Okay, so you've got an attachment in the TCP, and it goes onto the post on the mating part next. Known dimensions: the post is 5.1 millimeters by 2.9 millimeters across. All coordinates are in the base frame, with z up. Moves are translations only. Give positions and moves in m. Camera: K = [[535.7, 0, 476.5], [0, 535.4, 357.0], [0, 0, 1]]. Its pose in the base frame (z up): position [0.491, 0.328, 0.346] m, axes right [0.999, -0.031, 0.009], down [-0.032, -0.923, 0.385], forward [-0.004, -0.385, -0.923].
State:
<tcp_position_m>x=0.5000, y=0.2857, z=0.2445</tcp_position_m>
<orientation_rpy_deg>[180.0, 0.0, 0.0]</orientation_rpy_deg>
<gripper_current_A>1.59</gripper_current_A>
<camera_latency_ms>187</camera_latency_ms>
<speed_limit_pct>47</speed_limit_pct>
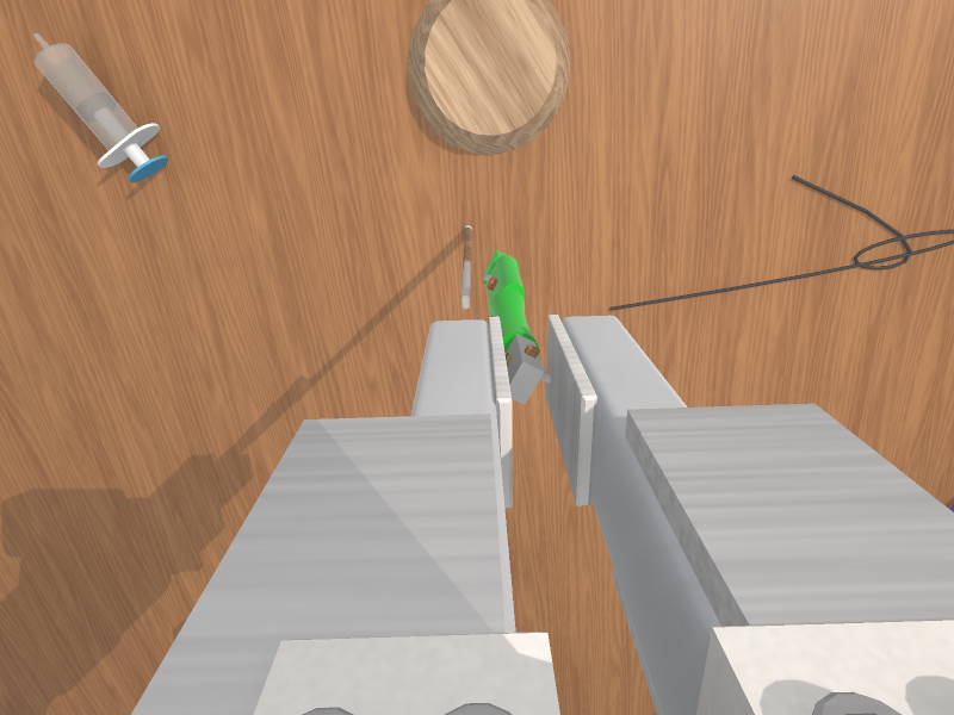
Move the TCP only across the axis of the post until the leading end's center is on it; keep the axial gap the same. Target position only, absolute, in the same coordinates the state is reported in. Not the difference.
x=0.4880, y=0.2712, z=0.2445
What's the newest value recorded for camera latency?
187 ms
